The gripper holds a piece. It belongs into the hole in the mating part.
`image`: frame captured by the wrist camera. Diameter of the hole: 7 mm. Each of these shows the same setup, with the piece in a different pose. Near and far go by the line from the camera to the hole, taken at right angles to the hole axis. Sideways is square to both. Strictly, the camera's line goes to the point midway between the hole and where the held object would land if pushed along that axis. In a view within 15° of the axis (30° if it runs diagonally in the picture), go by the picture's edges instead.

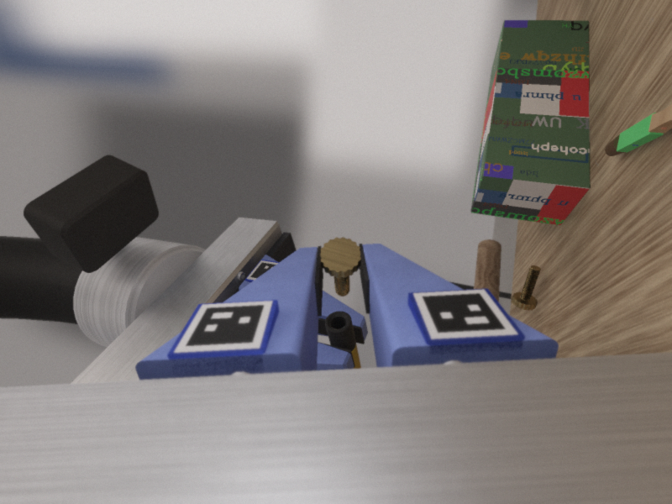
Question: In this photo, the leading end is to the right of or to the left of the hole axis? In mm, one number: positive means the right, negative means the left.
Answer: 4.7
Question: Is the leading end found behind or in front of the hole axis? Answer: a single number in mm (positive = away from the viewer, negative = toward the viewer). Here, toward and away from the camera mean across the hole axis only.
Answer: -0.9
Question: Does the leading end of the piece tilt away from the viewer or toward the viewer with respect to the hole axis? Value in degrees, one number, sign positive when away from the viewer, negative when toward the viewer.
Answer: 18
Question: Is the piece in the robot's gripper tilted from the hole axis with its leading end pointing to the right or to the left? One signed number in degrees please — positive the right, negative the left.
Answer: -4
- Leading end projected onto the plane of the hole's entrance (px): (348, 320)

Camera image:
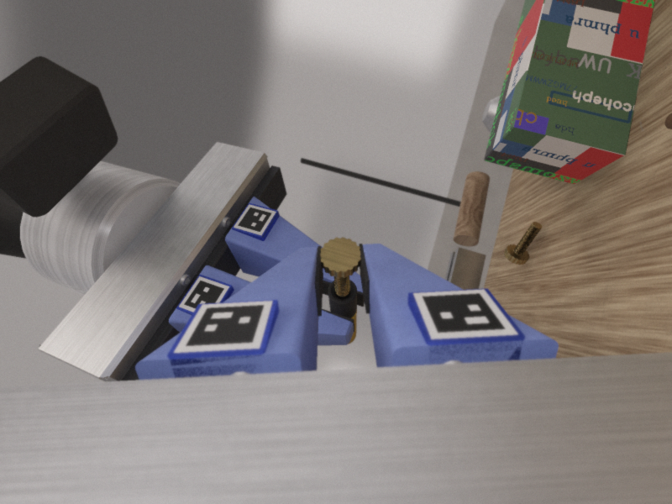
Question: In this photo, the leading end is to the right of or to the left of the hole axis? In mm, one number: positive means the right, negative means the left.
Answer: 0.0
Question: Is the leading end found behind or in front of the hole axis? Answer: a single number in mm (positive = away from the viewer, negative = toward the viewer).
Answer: 0.0
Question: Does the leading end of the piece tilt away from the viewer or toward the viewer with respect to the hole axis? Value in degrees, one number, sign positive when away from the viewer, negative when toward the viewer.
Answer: 0
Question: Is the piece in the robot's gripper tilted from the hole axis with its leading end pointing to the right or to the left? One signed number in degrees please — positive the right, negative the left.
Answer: 0
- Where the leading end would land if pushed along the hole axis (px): (342, 290)

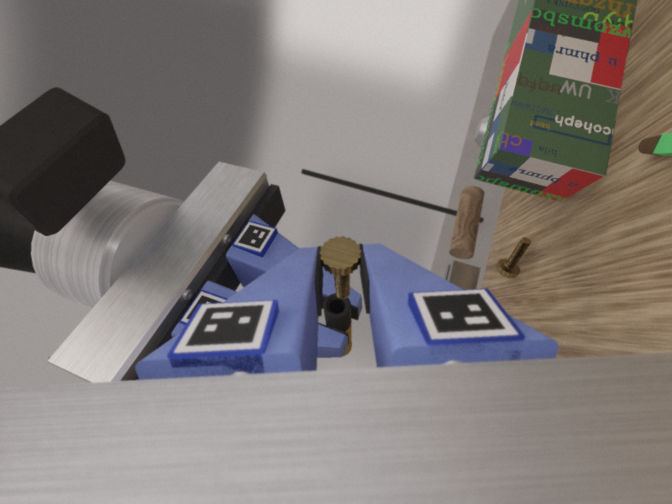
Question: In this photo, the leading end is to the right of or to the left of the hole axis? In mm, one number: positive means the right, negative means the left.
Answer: 2.8
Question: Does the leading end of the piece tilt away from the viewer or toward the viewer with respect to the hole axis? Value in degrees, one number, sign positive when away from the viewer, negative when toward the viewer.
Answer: -3
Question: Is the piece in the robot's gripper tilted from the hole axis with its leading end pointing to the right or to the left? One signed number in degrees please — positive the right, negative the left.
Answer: 0
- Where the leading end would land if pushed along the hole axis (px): (343, 304)

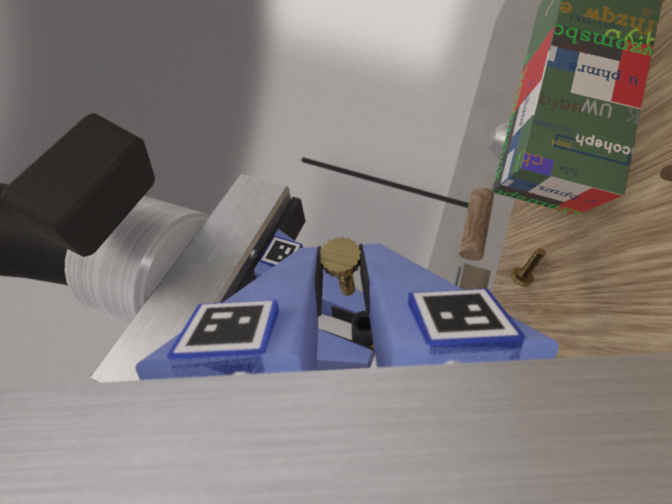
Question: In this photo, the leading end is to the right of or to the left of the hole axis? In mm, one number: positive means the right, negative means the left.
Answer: -7.4
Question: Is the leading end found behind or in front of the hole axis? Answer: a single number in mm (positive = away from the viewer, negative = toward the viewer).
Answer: 5.6
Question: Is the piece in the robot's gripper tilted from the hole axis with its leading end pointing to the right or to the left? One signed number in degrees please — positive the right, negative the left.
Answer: 6
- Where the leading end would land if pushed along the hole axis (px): (348, 310)

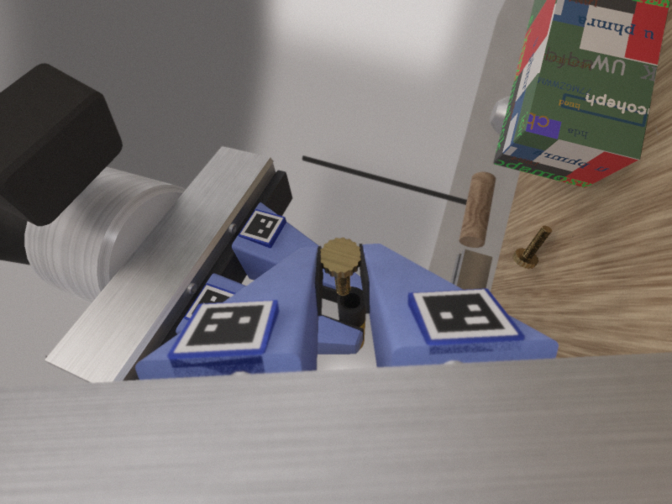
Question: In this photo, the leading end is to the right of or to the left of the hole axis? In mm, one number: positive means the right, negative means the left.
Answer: -3.3
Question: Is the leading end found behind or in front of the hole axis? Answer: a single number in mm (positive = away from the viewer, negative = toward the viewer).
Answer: 4.5
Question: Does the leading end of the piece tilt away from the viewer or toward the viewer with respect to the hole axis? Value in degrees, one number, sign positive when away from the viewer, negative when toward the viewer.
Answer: 1
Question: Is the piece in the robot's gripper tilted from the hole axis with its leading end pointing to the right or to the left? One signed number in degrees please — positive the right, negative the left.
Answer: 0
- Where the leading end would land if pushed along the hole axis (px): (343, 289)

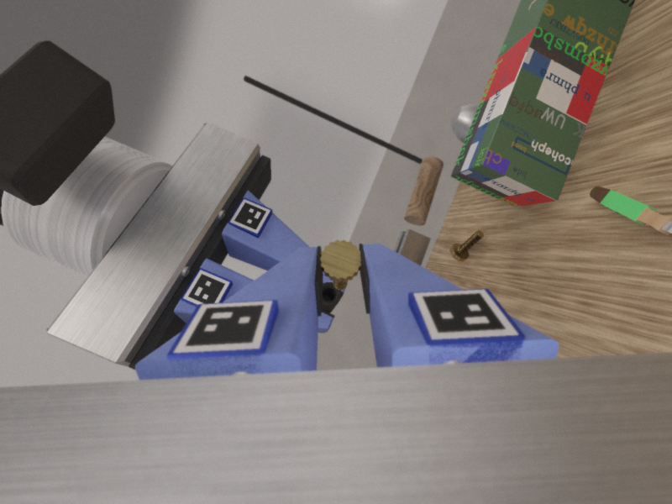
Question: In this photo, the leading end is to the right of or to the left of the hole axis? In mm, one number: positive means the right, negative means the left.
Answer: 1.7
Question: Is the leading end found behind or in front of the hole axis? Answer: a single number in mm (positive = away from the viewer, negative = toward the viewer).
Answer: -2.8
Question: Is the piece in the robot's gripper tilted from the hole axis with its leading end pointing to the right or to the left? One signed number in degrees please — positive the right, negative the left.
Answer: 9
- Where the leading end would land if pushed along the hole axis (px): (329, 300)

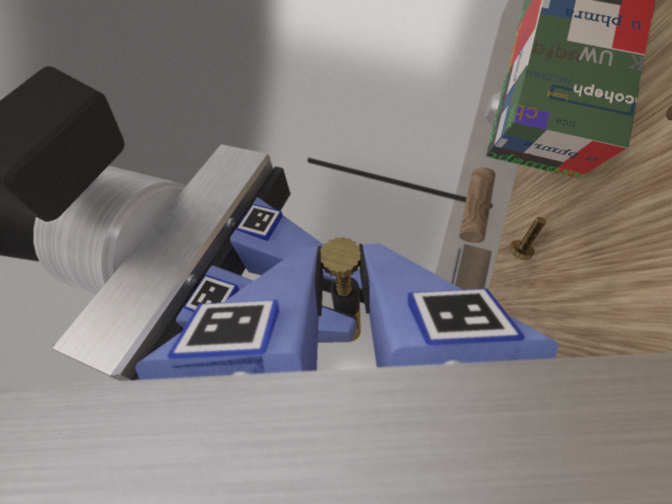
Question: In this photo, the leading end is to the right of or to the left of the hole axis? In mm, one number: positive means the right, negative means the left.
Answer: -0.4
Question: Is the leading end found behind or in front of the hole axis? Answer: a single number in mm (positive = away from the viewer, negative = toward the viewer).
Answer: -1.7
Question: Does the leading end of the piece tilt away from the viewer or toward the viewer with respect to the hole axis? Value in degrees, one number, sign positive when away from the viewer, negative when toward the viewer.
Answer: 0
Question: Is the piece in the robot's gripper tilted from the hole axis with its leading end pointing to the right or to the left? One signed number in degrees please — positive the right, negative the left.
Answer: 0
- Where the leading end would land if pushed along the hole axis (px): (344, 291)

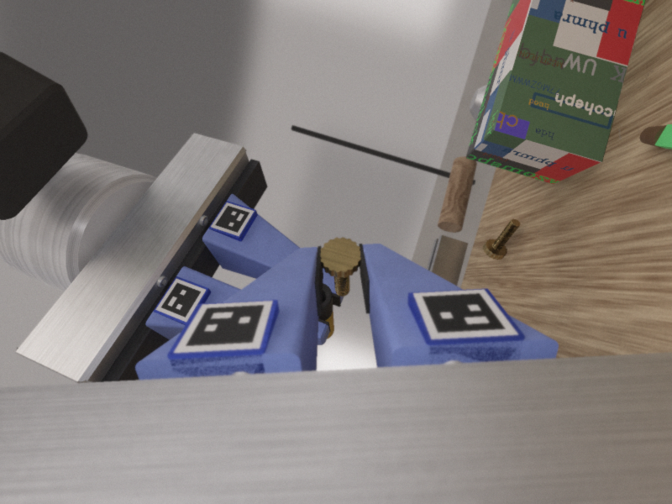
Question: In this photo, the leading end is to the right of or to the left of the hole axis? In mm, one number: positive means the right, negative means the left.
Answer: 10.2
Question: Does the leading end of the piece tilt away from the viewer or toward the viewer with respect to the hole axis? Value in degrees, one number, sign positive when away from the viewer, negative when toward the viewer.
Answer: -5
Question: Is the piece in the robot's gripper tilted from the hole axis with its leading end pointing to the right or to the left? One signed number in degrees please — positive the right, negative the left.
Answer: 1
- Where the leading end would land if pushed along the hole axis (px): (342, 293)
